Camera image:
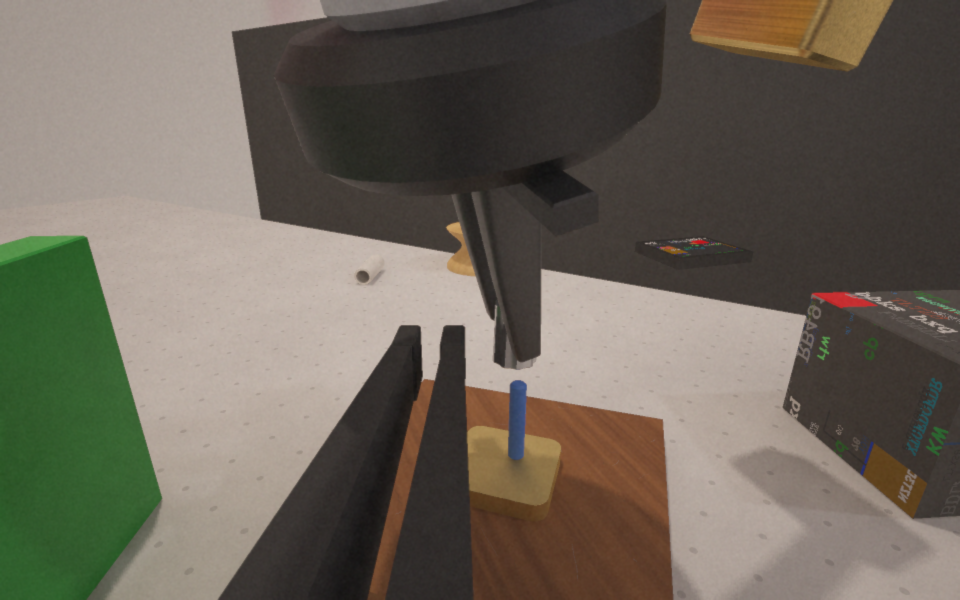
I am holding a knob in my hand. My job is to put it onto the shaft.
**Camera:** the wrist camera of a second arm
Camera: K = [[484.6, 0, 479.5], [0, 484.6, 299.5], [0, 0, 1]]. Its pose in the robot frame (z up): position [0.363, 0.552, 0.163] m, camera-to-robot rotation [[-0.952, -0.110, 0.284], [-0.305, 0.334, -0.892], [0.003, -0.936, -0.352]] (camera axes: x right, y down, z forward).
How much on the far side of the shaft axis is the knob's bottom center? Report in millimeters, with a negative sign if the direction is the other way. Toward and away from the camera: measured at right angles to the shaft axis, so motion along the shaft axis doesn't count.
-2.5

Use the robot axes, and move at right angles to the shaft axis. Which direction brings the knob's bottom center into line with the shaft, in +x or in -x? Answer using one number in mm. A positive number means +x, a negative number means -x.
-1.1

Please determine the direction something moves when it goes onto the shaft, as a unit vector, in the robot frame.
[0.00, 0.00, -1.00]

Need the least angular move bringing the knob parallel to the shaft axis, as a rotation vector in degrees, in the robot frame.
[-2, 2, 0]

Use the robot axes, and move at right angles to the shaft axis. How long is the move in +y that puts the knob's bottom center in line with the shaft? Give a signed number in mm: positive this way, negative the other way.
-2.8

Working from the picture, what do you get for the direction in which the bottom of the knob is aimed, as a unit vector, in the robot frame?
[0.03, 0.04, -1.00]

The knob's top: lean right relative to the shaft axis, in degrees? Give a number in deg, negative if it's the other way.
2.0

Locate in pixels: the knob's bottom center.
[513, 360]

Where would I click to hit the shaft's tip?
[518, 383]

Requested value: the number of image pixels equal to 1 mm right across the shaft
3.1

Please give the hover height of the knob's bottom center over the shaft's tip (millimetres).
9.6

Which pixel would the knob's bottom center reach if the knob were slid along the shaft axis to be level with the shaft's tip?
[513, 386]
